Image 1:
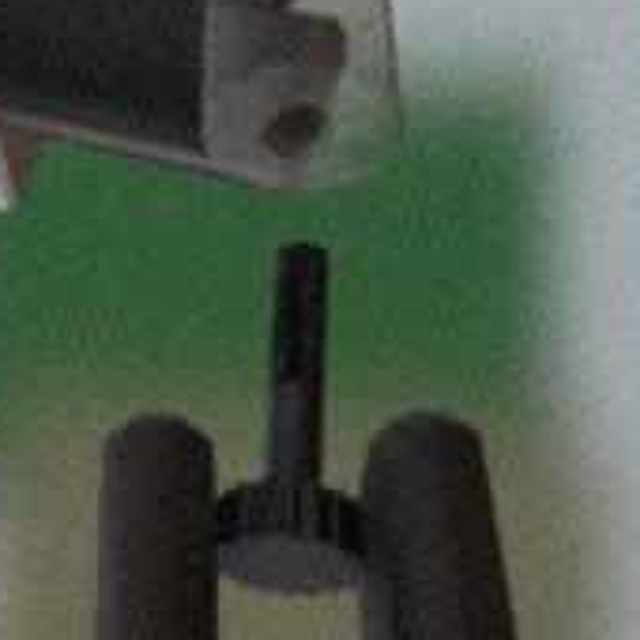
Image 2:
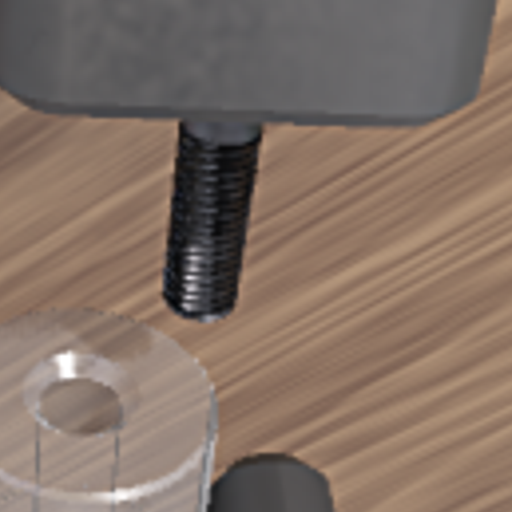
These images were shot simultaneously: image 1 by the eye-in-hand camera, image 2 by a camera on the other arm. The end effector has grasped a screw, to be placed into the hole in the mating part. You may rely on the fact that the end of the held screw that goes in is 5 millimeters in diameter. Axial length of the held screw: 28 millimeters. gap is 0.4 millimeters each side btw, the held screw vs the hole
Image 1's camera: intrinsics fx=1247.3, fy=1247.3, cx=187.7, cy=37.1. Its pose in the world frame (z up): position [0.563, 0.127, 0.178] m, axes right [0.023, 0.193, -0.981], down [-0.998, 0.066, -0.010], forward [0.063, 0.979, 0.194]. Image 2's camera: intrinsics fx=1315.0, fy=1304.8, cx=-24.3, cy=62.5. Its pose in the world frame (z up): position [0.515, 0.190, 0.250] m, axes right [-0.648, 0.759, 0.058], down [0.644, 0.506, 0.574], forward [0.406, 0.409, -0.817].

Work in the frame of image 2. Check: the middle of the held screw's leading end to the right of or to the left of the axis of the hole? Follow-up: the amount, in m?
Right, 0.0072 m

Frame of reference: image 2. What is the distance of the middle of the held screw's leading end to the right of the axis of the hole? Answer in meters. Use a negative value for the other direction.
0.0072

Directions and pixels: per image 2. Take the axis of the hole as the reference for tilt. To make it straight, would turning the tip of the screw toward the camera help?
Yes
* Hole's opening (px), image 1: (302, 133)
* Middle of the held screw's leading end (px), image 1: (303, 255)
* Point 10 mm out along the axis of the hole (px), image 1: (305, 222)
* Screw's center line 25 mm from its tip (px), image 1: (290, 522)
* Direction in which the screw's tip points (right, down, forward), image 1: [0.10, -0.72, 0.68]
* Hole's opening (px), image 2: (80, 393)
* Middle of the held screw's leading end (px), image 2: (198, 297)
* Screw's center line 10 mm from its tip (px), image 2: (214, 176)
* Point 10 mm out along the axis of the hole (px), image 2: (87, 277)
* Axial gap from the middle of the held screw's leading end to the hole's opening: 0.0086 m
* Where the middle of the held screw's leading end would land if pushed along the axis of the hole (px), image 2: (187, 396)
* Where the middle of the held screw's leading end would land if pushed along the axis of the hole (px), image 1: (300, 181)

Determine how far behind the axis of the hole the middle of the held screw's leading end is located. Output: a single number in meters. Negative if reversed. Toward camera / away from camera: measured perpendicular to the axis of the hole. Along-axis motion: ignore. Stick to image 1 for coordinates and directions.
0.0072

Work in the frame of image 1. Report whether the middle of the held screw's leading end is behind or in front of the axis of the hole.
Behind
